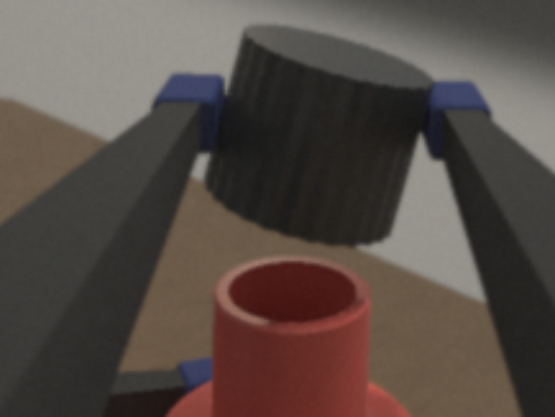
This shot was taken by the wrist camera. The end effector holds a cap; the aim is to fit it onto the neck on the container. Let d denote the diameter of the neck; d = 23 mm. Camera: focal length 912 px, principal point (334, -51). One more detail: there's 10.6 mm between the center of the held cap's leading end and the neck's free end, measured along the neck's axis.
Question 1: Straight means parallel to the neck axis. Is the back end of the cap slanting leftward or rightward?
It slants rightward.
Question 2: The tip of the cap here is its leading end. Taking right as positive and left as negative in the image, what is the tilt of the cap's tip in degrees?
-14°
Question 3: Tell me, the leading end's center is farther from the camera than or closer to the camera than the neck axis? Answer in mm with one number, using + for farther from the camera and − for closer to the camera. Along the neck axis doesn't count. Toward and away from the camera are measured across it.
7.2
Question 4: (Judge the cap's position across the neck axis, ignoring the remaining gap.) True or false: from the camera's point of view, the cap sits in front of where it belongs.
False
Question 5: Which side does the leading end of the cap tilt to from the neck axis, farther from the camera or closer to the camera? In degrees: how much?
closer, 1 degree
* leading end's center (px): (298, 201)
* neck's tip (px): (292, 289)
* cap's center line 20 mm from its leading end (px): (333, 76)
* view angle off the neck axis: 64 degrees
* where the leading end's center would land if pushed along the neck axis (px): (296, 267)
